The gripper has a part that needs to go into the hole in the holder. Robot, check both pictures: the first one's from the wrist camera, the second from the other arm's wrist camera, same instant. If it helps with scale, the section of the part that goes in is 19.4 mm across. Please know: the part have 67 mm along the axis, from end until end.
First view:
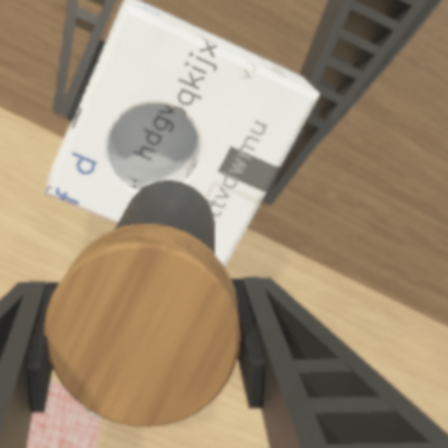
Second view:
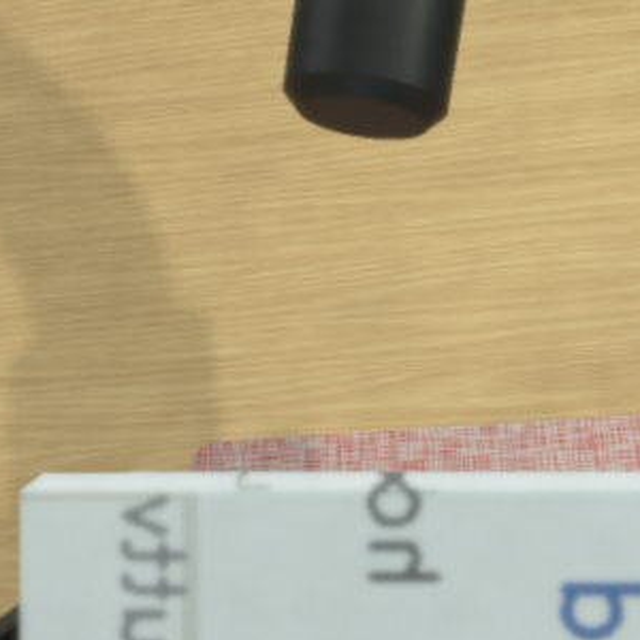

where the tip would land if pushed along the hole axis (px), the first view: [163, 163]
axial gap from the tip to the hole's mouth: 42.1 mm
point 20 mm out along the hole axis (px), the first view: [155, 174]
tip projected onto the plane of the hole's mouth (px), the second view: [362, 482]
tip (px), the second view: [362, 119]
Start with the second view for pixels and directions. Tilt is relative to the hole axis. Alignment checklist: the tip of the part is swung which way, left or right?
left
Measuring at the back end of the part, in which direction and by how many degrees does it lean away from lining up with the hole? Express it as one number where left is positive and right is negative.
-9.0°
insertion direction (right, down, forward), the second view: [0.00, 1.00, 0.01]
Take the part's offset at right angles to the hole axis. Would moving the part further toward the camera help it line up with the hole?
Yes
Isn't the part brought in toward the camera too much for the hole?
No
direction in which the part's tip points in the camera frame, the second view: [-0.15, 0.98, 0.12]
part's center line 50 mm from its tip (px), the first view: [151, 297]
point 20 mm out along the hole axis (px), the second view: [395, 305]
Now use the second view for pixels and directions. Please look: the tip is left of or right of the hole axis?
left
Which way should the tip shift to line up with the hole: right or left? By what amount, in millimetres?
right, 3.8 mm
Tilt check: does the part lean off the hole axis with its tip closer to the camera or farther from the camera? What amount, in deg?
farther, 6.0°
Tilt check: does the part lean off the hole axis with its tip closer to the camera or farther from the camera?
farther
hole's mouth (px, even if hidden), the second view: [395, 481]
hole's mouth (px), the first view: [153, 149]
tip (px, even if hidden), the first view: [169, 223]
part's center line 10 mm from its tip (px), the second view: [375, 30]
